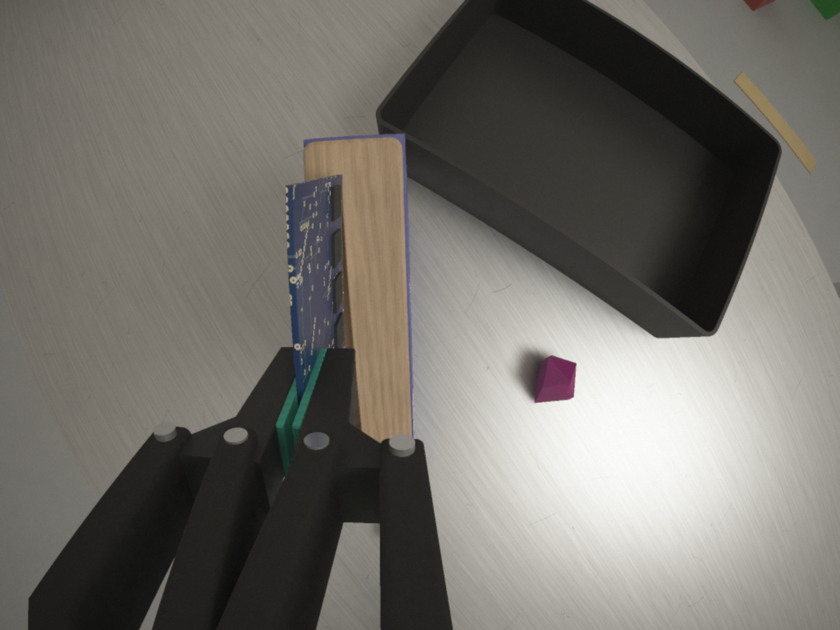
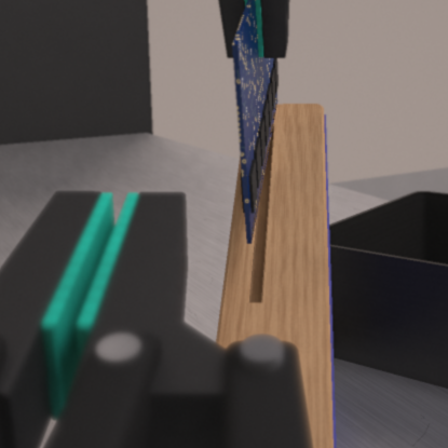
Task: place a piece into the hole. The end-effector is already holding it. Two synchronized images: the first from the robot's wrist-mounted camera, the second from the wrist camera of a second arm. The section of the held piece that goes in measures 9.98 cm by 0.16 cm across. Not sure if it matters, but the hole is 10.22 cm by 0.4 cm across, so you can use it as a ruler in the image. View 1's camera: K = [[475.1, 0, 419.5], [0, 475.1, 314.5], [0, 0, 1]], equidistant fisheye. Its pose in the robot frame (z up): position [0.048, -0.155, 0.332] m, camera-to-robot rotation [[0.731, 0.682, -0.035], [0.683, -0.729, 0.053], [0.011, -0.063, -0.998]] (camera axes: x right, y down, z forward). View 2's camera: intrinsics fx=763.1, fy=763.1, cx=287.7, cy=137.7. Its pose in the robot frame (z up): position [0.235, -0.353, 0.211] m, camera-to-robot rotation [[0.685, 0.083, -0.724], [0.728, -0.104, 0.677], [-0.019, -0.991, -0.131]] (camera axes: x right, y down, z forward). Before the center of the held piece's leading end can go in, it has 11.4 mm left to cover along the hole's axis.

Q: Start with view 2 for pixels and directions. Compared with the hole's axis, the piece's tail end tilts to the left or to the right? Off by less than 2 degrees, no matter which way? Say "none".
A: none
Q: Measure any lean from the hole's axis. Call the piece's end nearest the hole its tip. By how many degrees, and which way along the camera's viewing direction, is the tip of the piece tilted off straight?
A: 4.7° toward the camera
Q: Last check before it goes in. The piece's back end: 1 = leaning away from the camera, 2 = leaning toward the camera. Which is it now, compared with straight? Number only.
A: 1
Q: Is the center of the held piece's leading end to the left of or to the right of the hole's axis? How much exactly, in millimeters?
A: 1.5 mm right
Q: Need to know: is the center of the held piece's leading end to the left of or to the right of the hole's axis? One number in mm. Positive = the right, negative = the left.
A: +1.5
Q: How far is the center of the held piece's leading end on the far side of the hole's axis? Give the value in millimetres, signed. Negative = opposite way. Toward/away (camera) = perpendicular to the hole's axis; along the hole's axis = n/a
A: +8.6
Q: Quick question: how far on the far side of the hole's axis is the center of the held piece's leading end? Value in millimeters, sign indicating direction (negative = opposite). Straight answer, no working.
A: +8.6
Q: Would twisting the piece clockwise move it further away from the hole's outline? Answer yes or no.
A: Yes
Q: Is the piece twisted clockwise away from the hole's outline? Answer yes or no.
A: Yes
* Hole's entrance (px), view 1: (346, 325)
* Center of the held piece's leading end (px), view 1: (342, 316)
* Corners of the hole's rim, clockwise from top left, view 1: (330, 194), (341, 194), (361, 431), (352, 431)
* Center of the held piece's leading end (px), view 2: (264, 162)
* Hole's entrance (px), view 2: (263, 200)
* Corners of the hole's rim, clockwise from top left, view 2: (264, 126), (273, 126), (261, 300), (248, 300)
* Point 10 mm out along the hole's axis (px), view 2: (261, 179)
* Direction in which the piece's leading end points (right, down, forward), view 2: [0.03, 0.87, 0.49]
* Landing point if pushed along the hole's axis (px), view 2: (266, 186)
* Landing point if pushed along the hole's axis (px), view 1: (345, 304)
